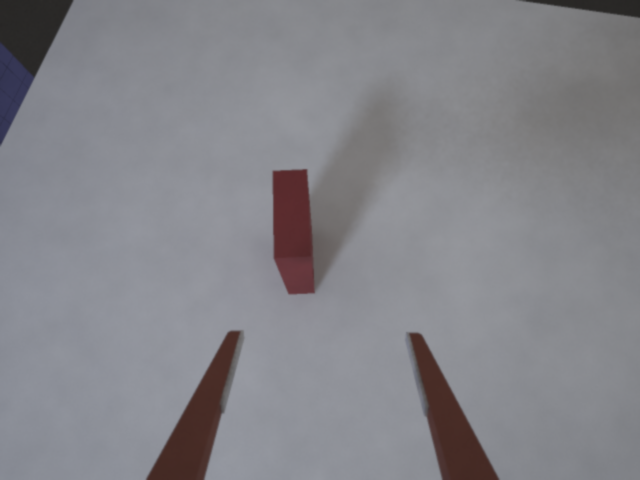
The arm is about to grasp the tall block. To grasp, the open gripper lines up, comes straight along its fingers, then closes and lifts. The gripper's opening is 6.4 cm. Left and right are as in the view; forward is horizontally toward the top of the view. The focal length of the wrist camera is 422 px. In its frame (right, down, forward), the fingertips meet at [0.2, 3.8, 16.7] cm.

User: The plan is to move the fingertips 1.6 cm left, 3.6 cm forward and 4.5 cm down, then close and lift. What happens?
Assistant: The fingers miss it, and close on air.
